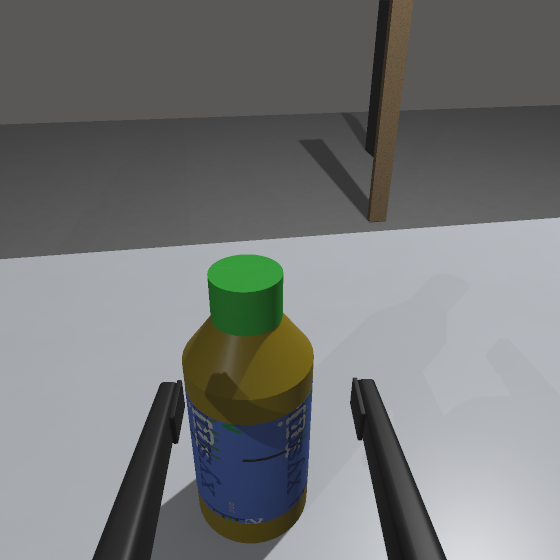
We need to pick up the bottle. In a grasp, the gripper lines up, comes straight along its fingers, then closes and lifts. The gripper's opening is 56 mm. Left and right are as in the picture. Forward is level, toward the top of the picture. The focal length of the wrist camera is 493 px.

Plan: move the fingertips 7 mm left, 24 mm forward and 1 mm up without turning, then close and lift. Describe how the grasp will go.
It slips out of the fingers as they lift.
